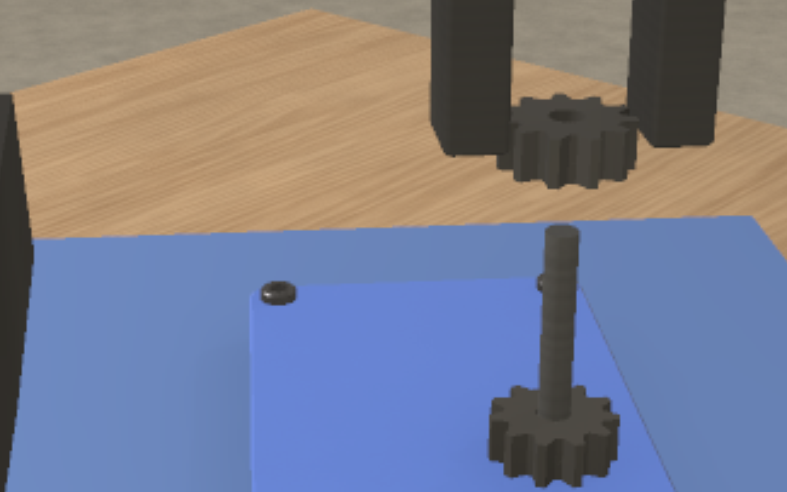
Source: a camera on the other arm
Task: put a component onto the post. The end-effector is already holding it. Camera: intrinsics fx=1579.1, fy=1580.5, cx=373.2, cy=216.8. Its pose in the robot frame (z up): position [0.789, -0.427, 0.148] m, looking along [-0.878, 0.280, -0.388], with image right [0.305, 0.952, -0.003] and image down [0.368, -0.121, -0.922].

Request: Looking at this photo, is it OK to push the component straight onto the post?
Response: Yes. It's lined up and straight, so slide it straight on.
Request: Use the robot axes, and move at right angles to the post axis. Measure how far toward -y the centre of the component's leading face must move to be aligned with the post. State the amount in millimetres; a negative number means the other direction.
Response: 0
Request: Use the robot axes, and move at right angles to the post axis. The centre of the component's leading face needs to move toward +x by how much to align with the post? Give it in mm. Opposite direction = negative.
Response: 0
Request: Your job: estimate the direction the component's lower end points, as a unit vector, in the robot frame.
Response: [0.00, 0.00, -1.00]
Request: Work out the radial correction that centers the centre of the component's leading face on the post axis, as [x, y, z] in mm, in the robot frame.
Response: [0.0, 0.1, 0.0]
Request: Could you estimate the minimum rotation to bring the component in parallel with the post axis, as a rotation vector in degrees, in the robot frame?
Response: [0, 0, 0]
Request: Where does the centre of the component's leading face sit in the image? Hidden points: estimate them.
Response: [565, 164]
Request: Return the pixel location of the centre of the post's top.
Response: [562, 230]
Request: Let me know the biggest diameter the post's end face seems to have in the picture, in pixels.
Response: 35 px
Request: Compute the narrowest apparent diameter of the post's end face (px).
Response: 14 px
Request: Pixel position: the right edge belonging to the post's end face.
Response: [579, 231]
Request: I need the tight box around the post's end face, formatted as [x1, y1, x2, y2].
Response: [545, 224, 579, 237]
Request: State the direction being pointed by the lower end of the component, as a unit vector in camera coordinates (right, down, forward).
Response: [0.00, 0.92, 0.39]
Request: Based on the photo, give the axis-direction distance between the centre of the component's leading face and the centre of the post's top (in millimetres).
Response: 10 mm
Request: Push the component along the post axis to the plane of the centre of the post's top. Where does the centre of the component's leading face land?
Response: [562, 230]
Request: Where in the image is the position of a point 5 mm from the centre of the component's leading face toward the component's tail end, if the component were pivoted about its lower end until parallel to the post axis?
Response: [566, 131]
